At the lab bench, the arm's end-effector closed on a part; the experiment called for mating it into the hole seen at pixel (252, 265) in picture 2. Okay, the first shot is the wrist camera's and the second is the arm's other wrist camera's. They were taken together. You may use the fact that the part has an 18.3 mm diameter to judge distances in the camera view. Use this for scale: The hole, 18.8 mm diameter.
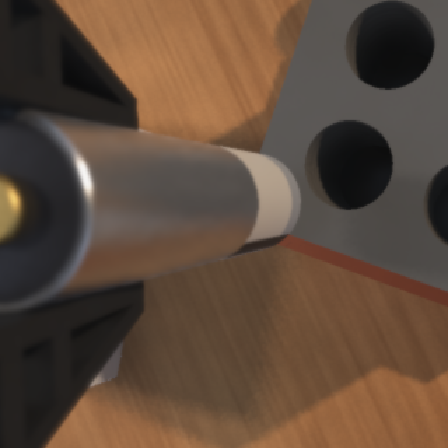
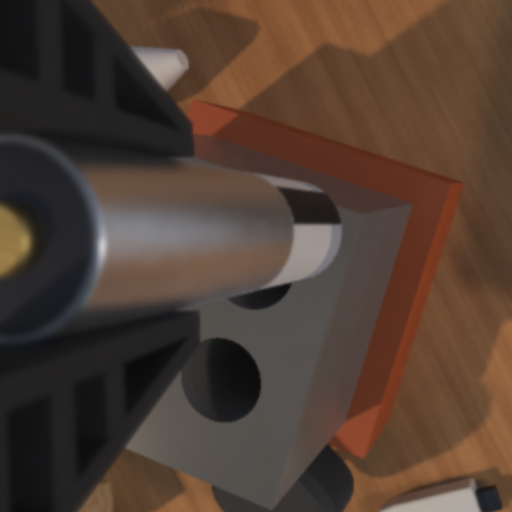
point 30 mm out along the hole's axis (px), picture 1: (311, 142)

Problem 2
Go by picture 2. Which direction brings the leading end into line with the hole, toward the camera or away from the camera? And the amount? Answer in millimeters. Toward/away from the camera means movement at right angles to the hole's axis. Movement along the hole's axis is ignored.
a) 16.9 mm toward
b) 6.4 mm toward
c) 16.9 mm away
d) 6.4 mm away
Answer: c

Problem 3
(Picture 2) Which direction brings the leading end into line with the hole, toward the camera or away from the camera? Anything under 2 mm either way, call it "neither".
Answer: away
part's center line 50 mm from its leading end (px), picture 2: (119, 236)
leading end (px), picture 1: (254, 201)

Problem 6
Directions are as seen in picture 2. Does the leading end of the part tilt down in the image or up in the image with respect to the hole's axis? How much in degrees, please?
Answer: down, 4 degrees
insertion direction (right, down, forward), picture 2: [0.18, -0.09, 0.98]
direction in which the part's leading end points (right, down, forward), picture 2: [0.18, -0.01, 0.98]
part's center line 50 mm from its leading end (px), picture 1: (97, 206)
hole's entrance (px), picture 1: (348, 164)
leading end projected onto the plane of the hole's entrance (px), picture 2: (320, 225)
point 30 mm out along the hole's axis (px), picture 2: (171, 290)
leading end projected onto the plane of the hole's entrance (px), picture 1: (277, 205)
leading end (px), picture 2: (294, 230)
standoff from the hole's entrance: 13.7 mm
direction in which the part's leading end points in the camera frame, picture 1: [0.18, -0.01, 0.98]

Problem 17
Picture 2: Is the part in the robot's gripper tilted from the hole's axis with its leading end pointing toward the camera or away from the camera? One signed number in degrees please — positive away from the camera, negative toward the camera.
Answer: 1

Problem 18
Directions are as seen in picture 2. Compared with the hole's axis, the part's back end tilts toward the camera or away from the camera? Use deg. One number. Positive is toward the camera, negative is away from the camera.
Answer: 1
